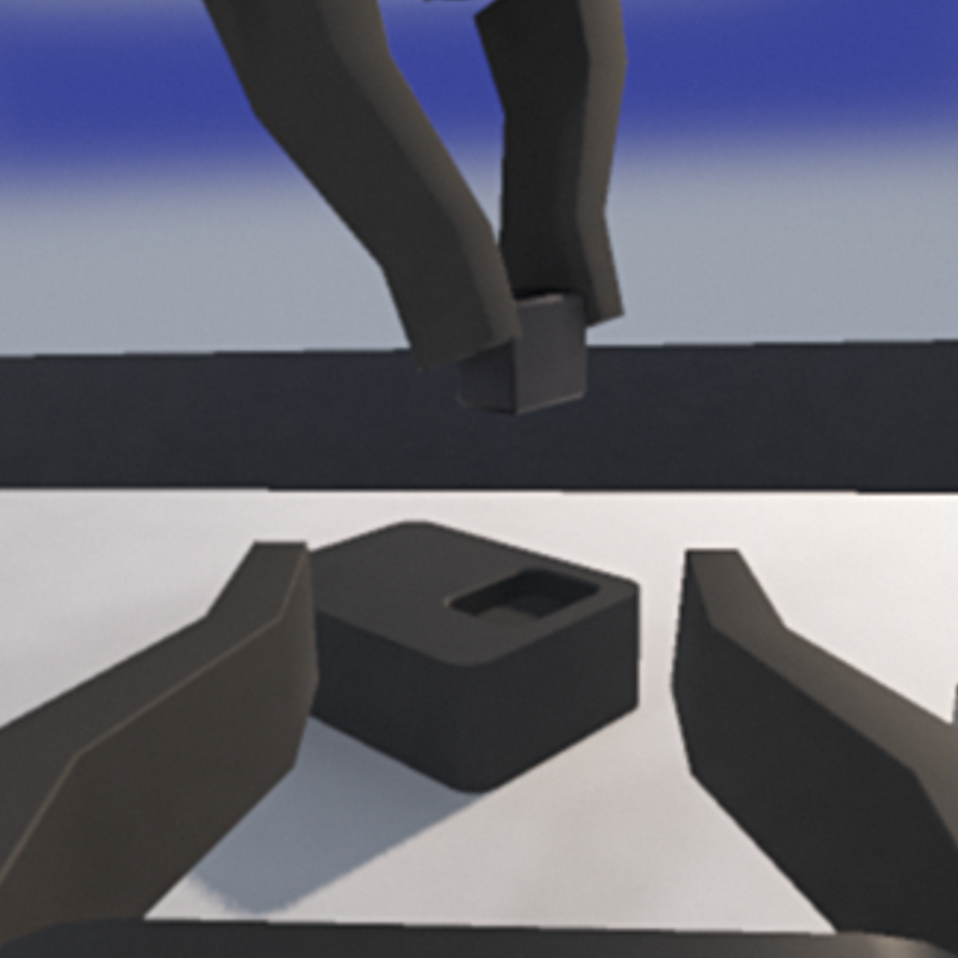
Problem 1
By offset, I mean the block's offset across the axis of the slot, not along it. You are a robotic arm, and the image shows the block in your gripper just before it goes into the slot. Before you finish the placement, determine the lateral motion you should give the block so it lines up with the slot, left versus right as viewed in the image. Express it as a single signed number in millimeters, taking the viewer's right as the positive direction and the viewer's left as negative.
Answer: -1 mm

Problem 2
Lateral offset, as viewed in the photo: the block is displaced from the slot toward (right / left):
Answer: Right
